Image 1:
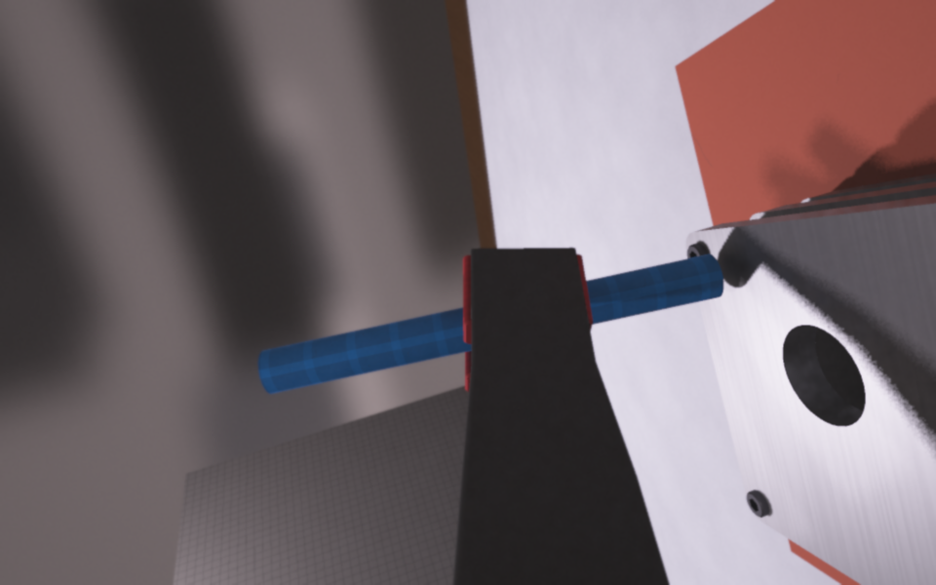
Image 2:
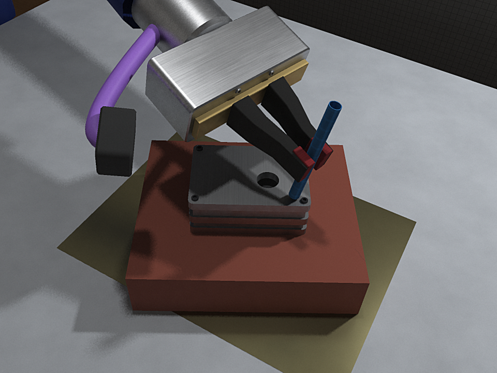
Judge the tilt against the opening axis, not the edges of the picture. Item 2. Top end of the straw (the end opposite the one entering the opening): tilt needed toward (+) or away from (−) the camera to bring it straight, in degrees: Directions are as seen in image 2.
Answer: -2°

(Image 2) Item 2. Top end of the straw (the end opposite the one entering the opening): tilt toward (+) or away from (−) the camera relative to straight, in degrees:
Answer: 2°

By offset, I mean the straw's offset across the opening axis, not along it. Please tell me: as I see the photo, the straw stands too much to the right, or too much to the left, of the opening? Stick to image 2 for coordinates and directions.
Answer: Too much to the right

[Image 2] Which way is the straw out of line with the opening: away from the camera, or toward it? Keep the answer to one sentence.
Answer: It is out of line toward the camera.

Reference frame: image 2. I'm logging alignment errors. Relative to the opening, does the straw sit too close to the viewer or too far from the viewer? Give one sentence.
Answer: It sits too close to the viewer.

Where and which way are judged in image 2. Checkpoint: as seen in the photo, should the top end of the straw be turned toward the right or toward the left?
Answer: left
